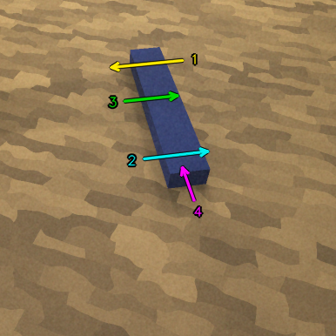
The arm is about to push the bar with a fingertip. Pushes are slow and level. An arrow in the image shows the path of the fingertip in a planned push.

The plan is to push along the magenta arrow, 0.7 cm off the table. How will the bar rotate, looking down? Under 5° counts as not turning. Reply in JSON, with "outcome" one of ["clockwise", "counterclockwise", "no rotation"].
{"outcome": "no rotation"}
